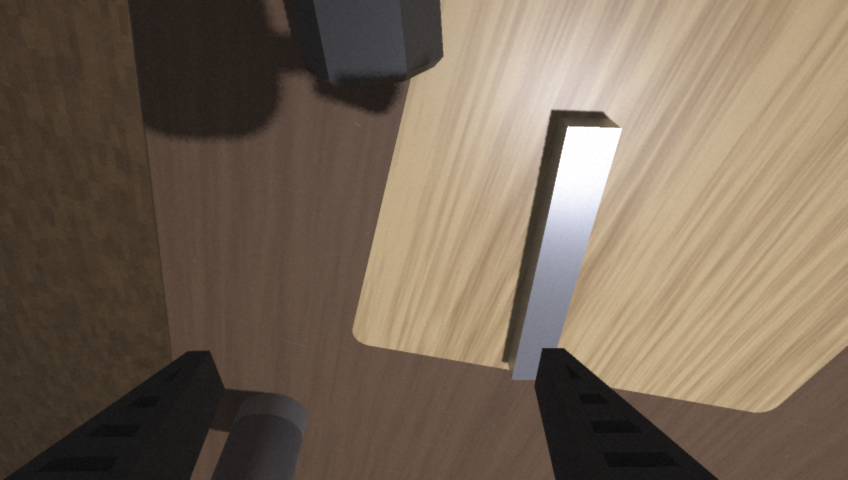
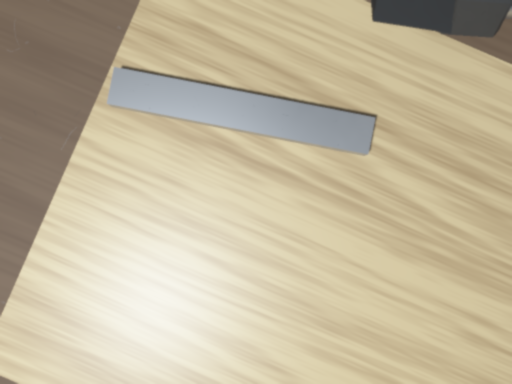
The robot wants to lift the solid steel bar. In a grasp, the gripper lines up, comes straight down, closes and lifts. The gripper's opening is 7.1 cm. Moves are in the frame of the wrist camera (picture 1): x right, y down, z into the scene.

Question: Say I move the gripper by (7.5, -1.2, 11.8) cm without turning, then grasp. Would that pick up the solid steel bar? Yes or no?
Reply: Yes
